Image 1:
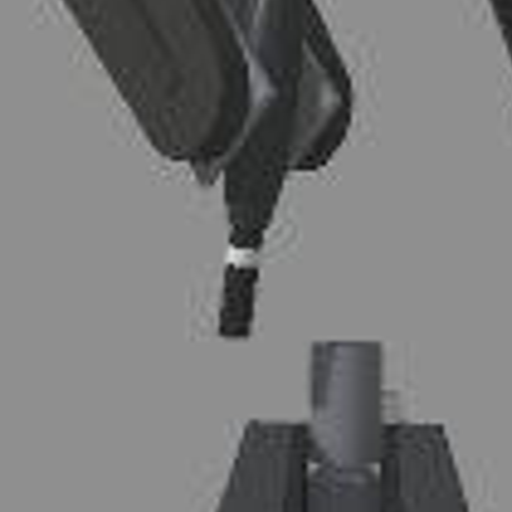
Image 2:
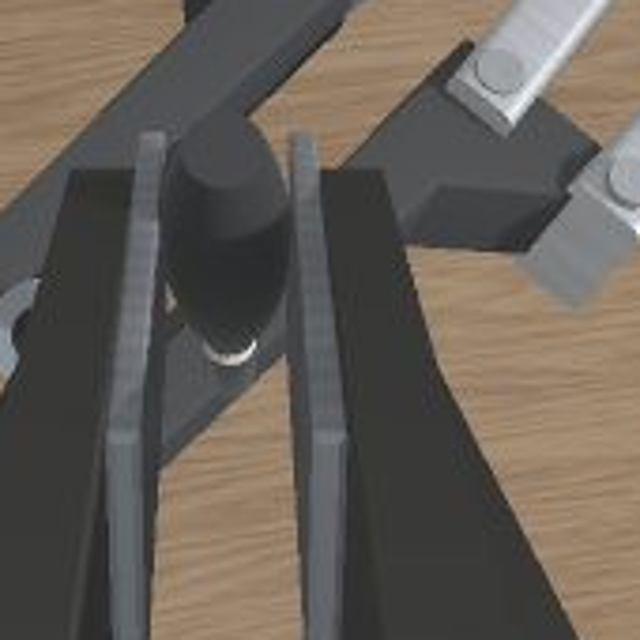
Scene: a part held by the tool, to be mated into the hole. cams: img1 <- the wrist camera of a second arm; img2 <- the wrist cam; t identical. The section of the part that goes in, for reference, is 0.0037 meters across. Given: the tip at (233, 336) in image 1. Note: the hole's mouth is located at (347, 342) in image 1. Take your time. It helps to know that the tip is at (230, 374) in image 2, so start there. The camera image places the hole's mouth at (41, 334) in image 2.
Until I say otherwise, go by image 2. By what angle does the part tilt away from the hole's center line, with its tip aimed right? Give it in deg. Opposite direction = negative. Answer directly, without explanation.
+1
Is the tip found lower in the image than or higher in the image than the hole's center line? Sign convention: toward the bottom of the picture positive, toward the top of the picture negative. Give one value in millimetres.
+3.1
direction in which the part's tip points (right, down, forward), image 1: [-0.13, 0.99, 0.05]
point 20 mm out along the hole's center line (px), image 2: (8, 281)
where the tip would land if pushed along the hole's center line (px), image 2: (230, 375)
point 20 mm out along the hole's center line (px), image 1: (350, 169)
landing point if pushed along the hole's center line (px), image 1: (233, 344)
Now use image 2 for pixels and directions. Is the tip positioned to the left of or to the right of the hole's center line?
right
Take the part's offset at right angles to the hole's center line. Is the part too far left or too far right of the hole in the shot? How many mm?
Right, 14.1 mm
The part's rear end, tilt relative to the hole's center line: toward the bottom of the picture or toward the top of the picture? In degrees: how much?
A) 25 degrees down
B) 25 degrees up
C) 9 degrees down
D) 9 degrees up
D
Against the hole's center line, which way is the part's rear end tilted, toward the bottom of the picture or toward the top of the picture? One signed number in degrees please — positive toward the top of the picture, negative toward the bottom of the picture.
+9
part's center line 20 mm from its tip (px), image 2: (227, 280)
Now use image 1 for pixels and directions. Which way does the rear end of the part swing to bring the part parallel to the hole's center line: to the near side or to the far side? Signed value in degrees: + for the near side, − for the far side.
-6
